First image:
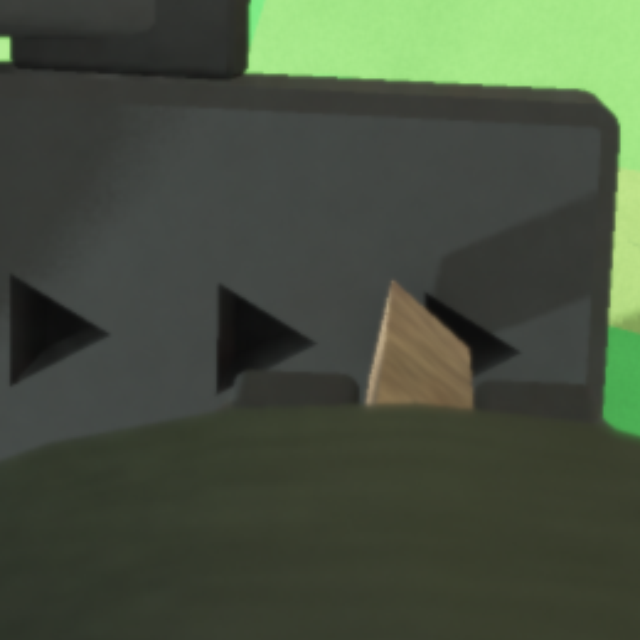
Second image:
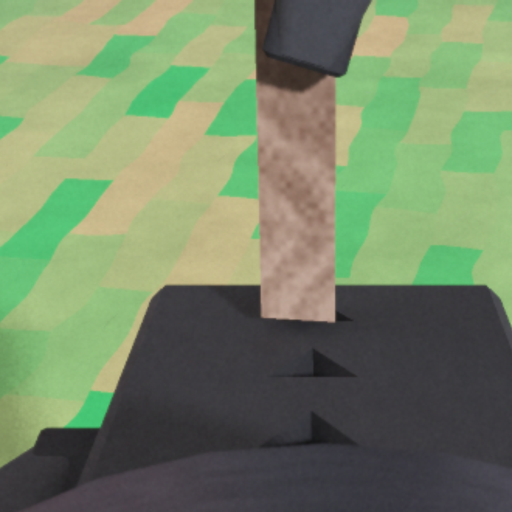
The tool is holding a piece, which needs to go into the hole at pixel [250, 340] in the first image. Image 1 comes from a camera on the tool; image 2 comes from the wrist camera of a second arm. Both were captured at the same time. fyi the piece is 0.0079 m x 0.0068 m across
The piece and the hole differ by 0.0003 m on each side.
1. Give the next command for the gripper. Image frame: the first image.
Turn the piece 10° anticlockwise, as seen from its rear end. Move the piece 12 mm to the left and 1 mm toward the bottom of the picture. Then push it straight in.
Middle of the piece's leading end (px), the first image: (410, 335)
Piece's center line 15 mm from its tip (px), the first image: (407, 379)
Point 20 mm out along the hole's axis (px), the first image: (223, 401)
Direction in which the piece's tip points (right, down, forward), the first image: [-0.04, -0.20, 0.98]
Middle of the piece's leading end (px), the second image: (302, 312)
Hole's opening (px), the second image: (312, 366)
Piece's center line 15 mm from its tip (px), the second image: (301, 172)
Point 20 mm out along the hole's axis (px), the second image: (311, 163)
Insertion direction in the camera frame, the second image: [0.00, 0.91, 0.41]
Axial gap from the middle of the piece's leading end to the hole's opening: 1 mm
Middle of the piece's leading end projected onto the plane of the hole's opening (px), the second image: (302, 324)
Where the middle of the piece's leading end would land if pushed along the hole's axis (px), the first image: (410, 332)
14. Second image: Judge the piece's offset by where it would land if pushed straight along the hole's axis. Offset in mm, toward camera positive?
-12 mm
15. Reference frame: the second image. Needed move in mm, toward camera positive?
12 mm
